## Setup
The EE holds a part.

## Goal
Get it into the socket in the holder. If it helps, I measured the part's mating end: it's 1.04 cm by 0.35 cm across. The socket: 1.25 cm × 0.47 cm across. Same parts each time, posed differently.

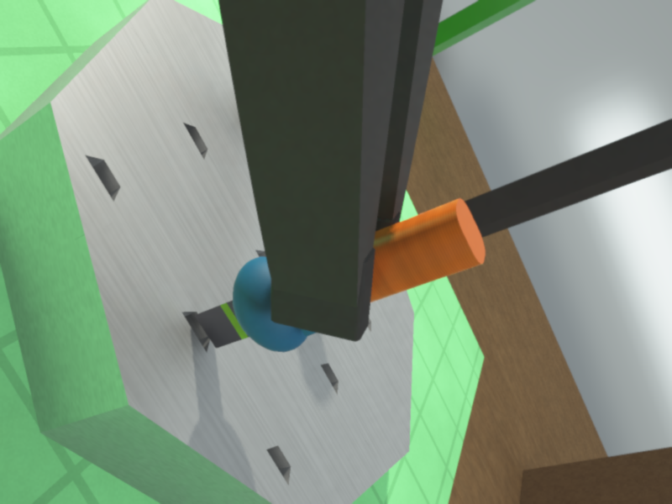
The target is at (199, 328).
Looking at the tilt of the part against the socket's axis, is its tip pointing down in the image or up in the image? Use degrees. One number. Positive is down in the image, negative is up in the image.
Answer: 0.0
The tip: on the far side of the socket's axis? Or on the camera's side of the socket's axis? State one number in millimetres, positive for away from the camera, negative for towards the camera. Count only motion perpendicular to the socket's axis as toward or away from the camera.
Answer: 1.2
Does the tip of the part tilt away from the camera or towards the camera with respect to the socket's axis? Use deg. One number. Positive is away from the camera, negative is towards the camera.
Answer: 0.0
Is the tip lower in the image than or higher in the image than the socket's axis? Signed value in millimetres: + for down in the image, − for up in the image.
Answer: 0.9
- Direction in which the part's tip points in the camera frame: [-0.83, 0.33, 0.46]

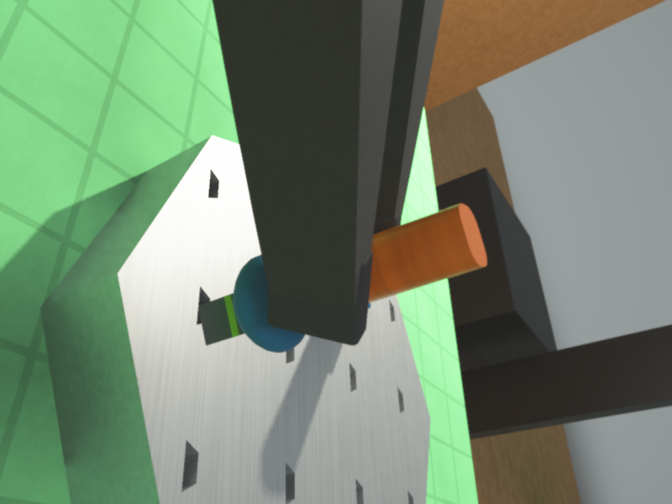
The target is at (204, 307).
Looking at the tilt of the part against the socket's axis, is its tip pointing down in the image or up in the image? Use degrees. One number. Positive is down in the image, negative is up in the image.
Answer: 0.0
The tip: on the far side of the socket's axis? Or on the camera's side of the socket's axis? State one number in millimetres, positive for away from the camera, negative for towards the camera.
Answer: -14.6
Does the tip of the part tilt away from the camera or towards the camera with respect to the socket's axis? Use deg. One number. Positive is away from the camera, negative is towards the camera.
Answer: 0.0
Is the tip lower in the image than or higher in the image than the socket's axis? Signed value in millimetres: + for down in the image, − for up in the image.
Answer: 4.8
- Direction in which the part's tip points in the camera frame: [-0.84, 0.30, 0.45]

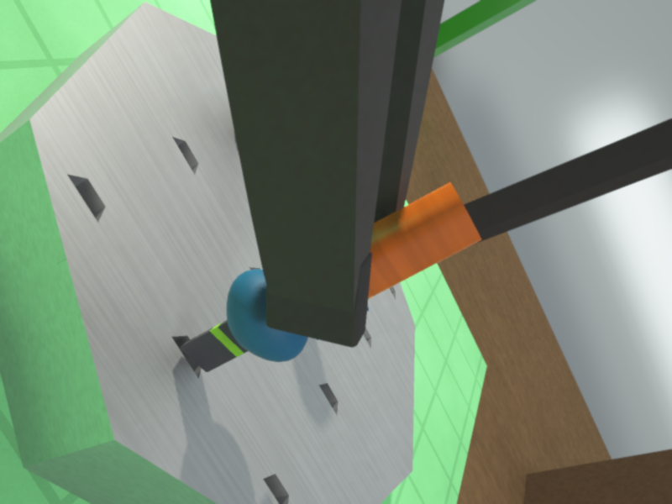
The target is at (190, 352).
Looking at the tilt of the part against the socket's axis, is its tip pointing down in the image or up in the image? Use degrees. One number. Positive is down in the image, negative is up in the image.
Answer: 6.8
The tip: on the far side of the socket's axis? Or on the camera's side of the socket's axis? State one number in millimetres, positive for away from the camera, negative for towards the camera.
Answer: -1.4
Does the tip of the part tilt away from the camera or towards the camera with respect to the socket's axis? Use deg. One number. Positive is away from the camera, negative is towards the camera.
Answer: -14.3
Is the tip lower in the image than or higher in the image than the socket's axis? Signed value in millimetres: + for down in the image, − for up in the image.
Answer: 0.8
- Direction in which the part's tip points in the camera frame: [-0.86, 0.46, 0.21]

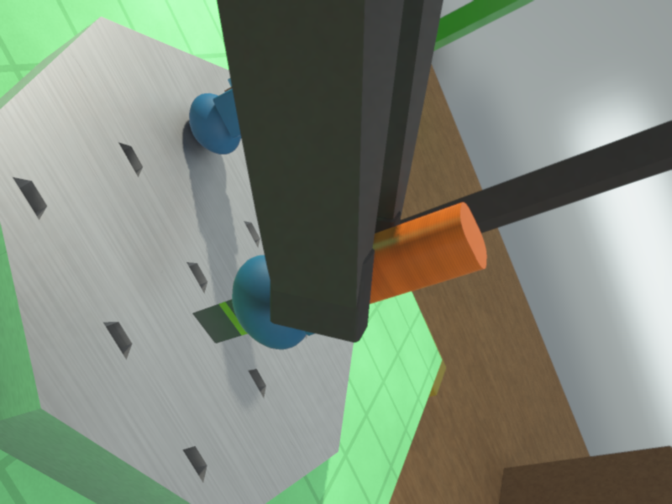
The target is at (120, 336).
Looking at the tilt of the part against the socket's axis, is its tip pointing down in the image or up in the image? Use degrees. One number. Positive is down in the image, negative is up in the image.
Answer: 0.0
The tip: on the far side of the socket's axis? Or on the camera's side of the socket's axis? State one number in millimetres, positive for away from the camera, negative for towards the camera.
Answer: 1.2
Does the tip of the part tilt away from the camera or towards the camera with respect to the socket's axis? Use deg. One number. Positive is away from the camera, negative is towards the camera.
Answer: 0.0
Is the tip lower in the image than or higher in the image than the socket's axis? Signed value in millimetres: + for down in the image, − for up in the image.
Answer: 4.3
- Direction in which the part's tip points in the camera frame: [-0.84, 0.30, 0.45]

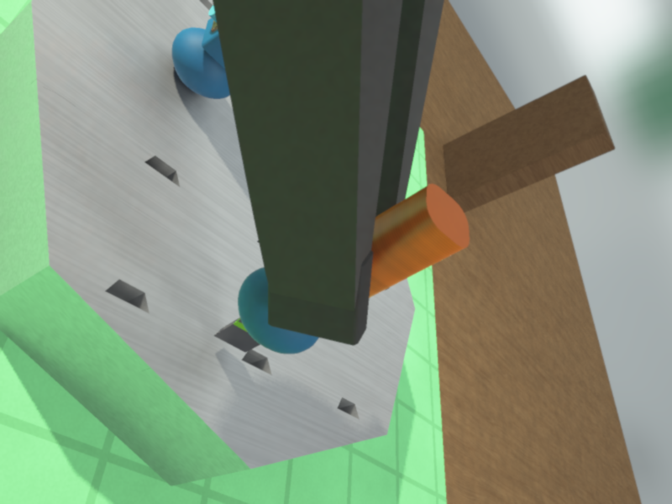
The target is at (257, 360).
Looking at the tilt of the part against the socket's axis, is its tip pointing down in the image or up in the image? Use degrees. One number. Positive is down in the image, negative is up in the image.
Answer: 5.4
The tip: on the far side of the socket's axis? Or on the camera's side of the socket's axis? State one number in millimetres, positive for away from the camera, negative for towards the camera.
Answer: -11.7
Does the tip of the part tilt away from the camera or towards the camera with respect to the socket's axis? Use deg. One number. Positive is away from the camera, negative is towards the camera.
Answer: 7.5
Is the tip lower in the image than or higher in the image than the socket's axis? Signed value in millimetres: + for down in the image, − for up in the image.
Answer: -8.1
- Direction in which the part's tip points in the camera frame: [-0.69, 0.41, 0.60]

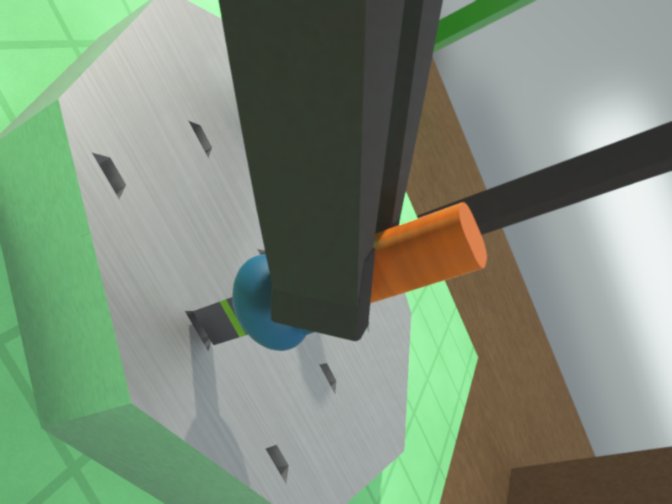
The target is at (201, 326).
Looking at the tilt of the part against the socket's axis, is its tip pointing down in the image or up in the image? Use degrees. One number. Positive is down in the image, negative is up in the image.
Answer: 0.0
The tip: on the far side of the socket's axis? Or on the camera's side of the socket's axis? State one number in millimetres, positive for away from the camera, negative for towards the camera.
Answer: 0.0
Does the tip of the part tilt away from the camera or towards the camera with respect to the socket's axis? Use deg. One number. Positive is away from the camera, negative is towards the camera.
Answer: 0.0
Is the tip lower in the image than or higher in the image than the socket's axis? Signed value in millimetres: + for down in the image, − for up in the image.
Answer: 0.0
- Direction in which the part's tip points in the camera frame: [-0.84, 0.30, 0.45]

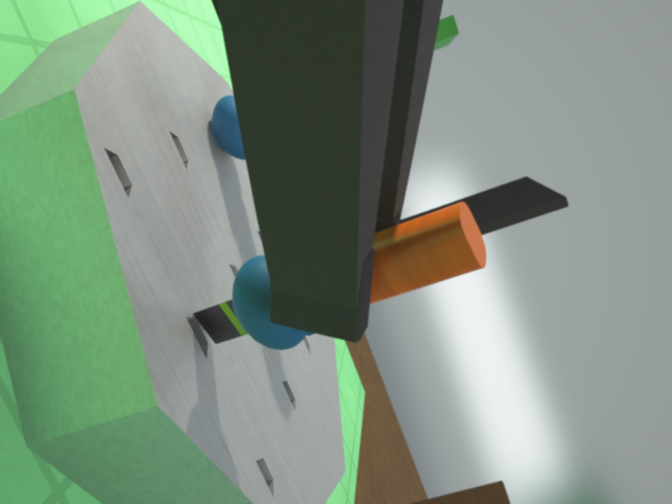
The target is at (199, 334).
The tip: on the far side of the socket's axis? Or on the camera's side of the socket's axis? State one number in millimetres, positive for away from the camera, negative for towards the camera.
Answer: 3.1
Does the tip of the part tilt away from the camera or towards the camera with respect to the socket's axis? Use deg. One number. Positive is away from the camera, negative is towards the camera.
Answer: 16.7
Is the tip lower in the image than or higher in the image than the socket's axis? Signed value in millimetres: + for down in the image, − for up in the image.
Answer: -1.7
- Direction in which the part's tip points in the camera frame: [-0.84, 0.30, 0.45]

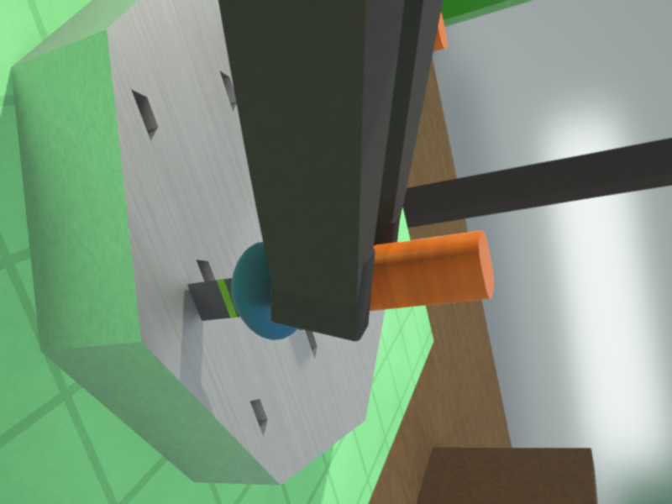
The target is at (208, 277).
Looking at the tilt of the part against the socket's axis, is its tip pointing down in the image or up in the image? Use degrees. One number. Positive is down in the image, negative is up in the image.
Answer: -0.3
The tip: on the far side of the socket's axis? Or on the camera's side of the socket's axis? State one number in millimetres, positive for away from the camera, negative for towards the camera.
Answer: -6.7
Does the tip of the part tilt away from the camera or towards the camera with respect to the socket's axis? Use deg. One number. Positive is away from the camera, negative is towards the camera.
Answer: 0.5
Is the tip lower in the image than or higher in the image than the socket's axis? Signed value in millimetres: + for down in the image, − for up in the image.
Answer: 5.3
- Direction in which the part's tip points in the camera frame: [-0.90, 0.13, 0.41]
